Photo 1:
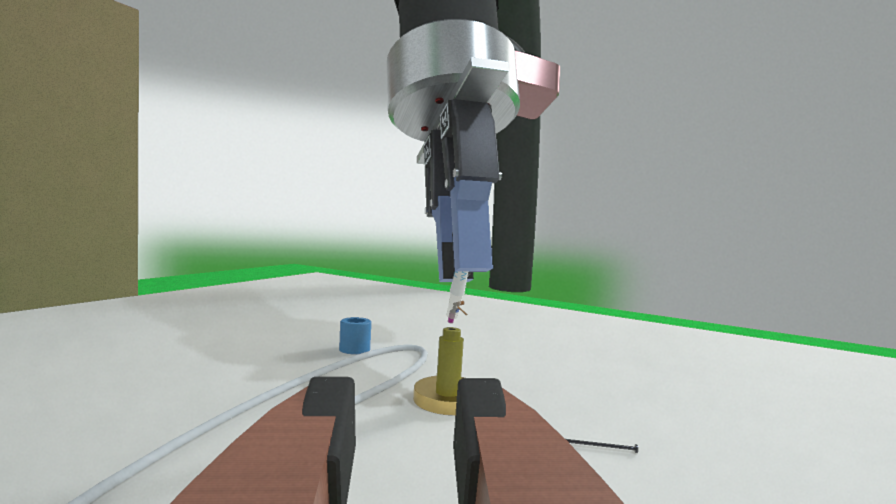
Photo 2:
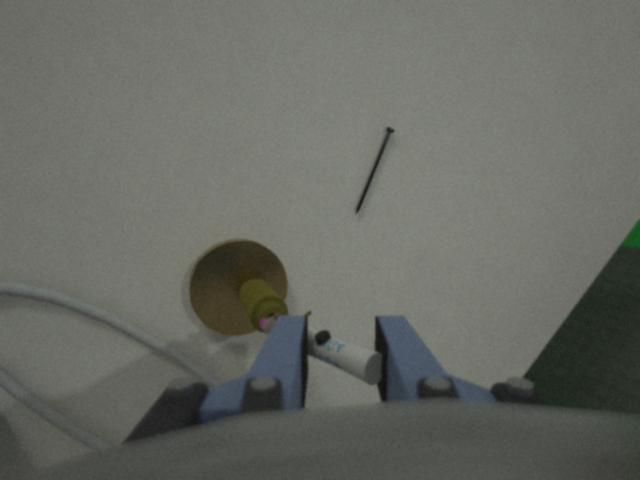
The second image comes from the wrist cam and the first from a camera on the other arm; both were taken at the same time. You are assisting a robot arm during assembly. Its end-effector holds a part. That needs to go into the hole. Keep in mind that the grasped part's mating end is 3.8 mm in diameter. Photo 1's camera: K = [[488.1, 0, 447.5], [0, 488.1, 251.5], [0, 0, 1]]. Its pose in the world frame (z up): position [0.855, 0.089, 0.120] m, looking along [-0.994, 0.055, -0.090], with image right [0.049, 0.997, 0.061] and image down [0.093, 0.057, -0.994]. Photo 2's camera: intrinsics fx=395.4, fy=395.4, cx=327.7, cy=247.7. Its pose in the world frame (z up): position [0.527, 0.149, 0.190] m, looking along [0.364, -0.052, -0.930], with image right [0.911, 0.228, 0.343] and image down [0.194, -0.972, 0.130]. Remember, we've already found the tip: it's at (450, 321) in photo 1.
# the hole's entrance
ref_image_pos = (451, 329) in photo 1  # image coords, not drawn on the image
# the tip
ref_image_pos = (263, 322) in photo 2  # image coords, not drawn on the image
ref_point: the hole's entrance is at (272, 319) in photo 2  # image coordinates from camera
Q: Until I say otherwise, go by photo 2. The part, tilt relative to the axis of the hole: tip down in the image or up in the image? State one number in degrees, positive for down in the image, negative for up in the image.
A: 0.9

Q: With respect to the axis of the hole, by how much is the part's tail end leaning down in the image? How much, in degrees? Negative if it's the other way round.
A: -0.9

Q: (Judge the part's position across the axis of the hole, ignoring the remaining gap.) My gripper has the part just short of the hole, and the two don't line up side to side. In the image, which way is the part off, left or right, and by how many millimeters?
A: Left, 4.1 mm

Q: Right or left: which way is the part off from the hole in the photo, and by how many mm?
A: Left, 4.1 mm

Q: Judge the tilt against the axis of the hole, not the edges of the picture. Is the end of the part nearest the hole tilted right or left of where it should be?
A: left

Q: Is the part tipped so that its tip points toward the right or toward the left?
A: Its tip points toward the left.
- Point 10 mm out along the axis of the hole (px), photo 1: (453, 312)
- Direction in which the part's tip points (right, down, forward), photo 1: [-0.18, 0.88, 0.43]
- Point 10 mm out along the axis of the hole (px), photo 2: (278, 327)
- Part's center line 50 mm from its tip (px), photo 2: (364, 364)
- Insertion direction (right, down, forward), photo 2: [-0.34, -0.13, 0.93]
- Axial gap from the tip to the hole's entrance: 3.5 mm
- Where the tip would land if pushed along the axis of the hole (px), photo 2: (262, 320)
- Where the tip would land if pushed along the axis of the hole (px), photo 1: (450, 327)

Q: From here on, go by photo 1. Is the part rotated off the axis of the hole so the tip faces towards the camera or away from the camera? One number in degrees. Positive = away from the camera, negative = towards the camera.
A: 20.7
